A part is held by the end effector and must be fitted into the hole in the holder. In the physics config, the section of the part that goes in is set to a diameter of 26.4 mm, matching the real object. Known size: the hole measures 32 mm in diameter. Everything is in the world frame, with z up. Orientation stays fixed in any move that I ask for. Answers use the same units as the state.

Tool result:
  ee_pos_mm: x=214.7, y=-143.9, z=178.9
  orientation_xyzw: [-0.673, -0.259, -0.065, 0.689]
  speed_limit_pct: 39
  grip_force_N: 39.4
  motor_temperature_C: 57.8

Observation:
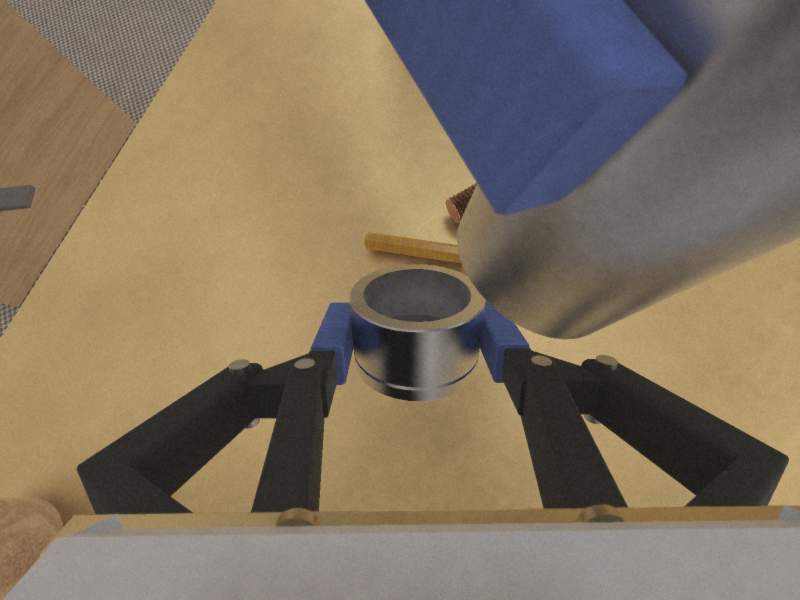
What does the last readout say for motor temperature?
57.8 C

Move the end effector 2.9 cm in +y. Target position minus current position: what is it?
x=0.0, y=29.0, z=0.0
